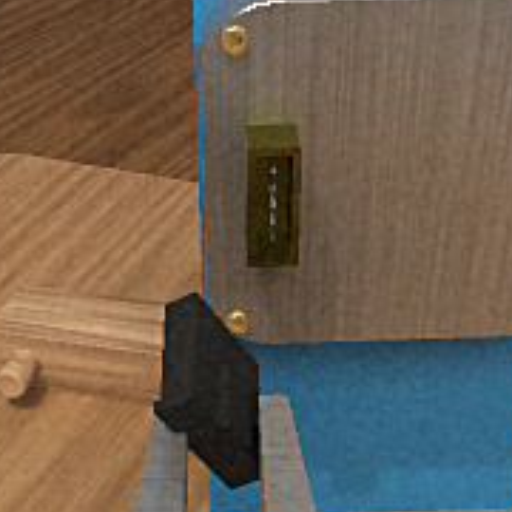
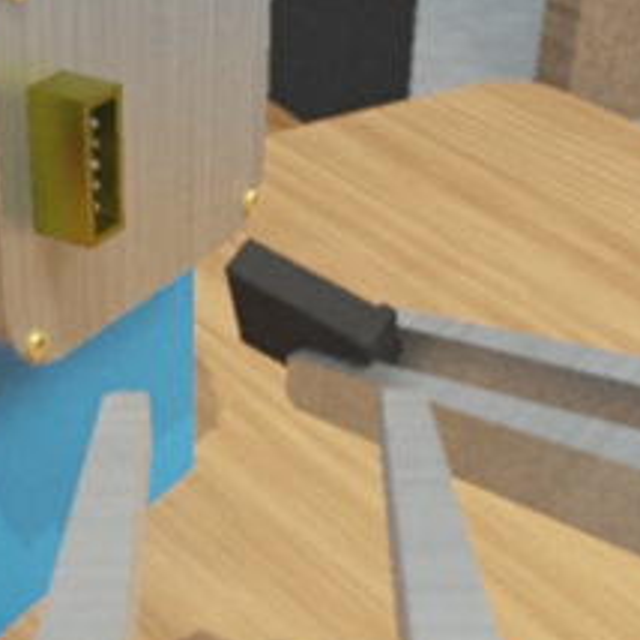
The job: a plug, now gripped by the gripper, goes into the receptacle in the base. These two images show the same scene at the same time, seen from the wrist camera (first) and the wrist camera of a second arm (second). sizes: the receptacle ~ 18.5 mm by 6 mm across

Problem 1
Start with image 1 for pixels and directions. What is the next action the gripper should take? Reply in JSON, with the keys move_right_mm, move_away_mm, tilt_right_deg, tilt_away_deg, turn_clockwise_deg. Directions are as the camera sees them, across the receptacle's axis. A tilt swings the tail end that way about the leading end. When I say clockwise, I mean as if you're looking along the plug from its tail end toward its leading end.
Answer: {"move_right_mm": 11.1, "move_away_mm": -4.8, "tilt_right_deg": 3, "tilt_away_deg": -12, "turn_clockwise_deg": 31}

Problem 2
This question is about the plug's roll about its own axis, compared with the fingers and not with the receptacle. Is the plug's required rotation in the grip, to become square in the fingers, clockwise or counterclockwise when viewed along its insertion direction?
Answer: Clockwise

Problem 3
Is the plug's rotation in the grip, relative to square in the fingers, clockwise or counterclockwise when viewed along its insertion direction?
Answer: Counterclockwise
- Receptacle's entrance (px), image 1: (273, 209)
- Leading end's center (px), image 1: (213, 335)
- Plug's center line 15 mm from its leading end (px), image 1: (212, 413)
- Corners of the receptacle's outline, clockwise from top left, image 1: (255, 156), (293, 155), (290, 259), (255, 260)
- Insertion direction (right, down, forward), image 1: [-0.02, -0.63, 0.77]
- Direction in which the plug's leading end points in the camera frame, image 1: [0.01, -0.78, 0.62]
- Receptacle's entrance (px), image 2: (105, 167)
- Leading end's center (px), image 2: (243, 290)
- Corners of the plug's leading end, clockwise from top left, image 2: (248, 234), (262, 311), (238, 342), (222, 268)
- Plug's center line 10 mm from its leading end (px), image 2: (310, 327)
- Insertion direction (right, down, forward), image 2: [-0.85, -0.31, 0.42]
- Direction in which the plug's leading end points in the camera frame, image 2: [-0.82, -0.49, 0.31]
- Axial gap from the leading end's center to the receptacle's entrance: 28.4 mm
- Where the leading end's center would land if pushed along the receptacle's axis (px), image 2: (59, 235)
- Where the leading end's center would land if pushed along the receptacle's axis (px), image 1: (209, 242)

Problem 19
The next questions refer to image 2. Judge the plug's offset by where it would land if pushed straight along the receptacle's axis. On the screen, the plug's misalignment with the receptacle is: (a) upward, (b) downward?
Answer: (b) downward

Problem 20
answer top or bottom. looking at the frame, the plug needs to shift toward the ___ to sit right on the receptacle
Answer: top
